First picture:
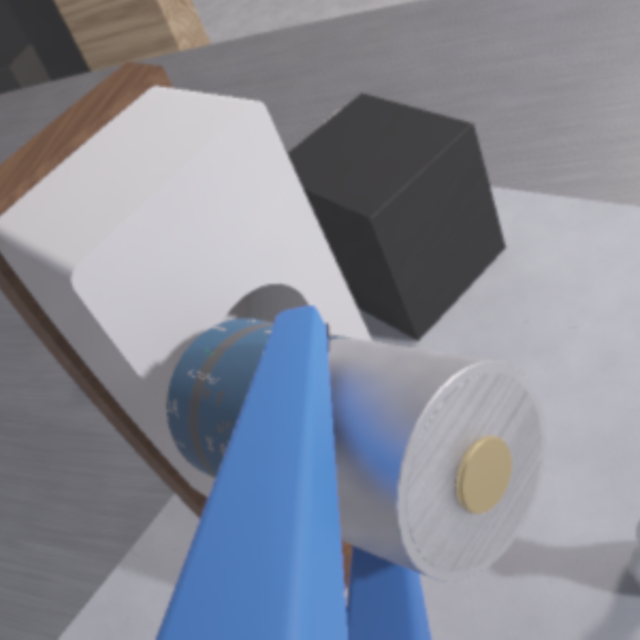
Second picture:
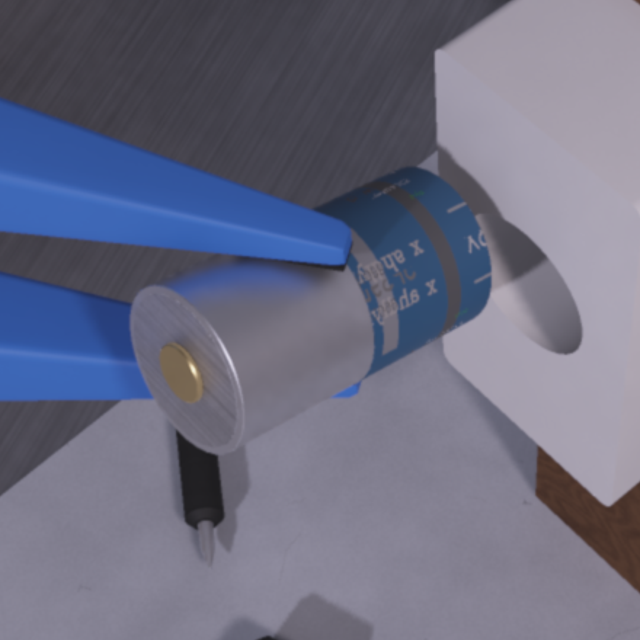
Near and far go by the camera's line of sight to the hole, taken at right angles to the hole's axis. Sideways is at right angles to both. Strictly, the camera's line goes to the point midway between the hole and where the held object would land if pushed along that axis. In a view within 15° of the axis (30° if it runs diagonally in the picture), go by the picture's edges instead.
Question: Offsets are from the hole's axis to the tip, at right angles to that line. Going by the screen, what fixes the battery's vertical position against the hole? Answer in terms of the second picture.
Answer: Bring it lower

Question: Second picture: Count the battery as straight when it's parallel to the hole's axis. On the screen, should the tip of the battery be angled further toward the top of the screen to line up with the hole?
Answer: Yes

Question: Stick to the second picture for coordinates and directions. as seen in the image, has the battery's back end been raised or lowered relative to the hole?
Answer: it's been raised.

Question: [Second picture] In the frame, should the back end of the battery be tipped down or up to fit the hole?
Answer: down

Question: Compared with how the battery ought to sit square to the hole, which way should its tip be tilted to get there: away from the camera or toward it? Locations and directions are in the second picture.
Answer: Toward it
